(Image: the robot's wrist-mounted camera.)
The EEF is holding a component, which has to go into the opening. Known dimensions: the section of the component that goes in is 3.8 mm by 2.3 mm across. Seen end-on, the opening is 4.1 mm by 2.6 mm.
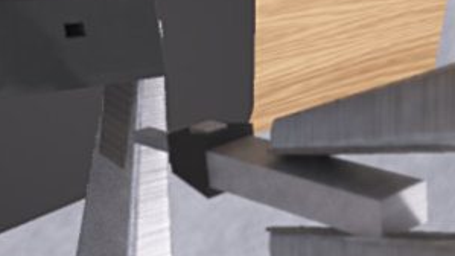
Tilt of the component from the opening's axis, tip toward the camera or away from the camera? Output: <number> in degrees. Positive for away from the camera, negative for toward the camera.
4

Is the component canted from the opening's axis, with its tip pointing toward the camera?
No

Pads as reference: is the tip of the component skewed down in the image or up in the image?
Up

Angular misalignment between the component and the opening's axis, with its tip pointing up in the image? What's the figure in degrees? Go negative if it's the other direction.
11

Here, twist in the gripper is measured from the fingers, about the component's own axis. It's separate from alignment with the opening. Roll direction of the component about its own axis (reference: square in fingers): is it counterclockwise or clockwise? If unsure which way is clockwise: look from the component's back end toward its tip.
Counterclockwise

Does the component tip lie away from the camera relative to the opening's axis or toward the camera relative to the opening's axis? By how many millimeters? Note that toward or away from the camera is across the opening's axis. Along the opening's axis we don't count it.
Away, 11.1 mm

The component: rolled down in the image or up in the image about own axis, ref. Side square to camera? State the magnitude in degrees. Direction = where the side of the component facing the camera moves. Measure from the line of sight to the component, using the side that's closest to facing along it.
Down, 29°
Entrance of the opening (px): (75, 29)
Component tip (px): (141, 134)
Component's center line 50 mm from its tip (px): (322, 187)
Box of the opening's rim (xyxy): [64, 21, 85, 37]
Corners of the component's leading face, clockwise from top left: (131, 131), (148, 125), (150, 137), (133, 142)
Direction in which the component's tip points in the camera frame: [-0.71, -0.20, 0.68]

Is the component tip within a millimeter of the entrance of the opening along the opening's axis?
Yes
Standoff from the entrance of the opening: 0.5 mm
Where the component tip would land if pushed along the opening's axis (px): (139, 134)
